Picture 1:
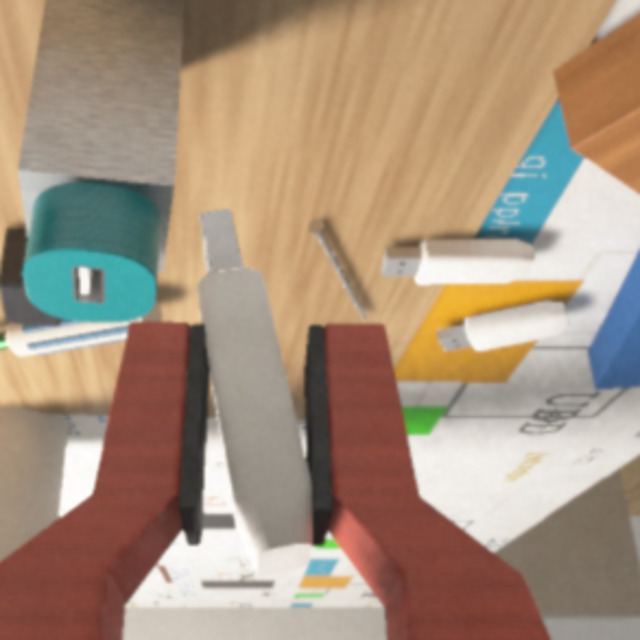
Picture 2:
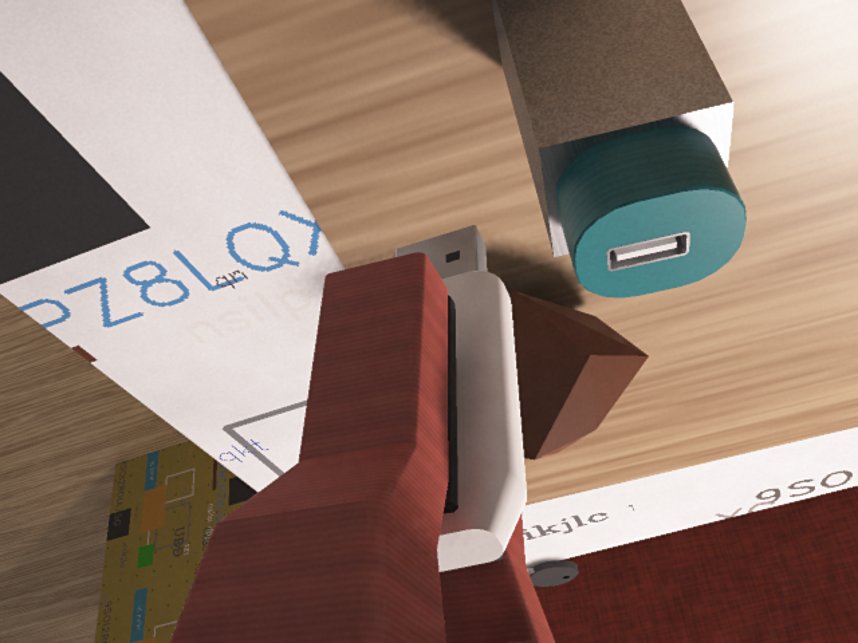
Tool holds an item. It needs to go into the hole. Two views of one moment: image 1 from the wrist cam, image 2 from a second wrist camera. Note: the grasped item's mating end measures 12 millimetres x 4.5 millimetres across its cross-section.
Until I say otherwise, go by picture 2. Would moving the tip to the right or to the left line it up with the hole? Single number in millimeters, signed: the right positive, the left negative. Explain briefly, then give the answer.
Tip at (440, 247), hole at (648, 251)
Gap along the axis ≈ 7.0 mm
Pushed straight in, it lands at (434, 211)
Its miss has a component of 195.2 px to the left
Scale that way ≈ 6.64 px/mm
Offset = 195.2 / 6.64 = 29.4 mm
=> 29.4
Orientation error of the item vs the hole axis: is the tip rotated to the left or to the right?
Right
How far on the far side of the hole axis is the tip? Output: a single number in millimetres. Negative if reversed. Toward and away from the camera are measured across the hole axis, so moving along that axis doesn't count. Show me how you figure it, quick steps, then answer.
Picture 2: tip at (440, 247), hole at (648, 251)
Picture 1: tip at (217, 235), hole at (88, 285)
Let g be the gap along the axis, d the offset away from picture 2's camera, and s the offset to the right in picture 2
s ≈ -29.4 mm
In picture 2 it looks -10.4 mm out along the axis: 0.79 g + 0.61 d + 0.08 s = -10.4
In picture 1 it looks 17.7 mm across the axis (right is positive): -0.99 d + 0.14 s = 17.7
Solving: g = 6.8 mm, d = -22.0 mm
=> -22.0
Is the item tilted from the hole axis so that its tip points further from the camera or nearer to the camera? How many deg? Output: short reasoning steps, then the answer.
If it were straight, the item would be seen about 48° from end-on
It's seen about 39° from end-on
Its tail end leans 48 - 39 = 9° nearer to the camera, so its tip points further from the camera
=> 9° further
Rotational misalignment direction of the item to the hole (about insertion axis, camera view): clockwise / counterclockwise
counterclockwise
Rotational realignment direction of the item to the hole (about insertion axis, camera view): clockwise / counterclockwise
clockwise
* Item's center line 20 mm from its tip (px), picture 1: (240, 351)
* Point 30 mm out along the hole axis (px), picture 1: (72, 442)
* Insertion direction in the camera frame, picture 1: [-0.01, -0.90, 0.45]
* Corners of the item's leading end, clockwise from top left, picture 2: (395, 248), (475, 223), (486, 247), (407, 270)
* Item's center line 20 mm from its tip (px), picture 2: (440, 350)
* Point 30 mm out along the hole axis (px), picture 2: (706, 411)
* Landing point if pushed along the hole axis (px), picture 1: (218, 196)
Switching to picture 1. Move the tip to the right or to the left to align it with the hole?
Left
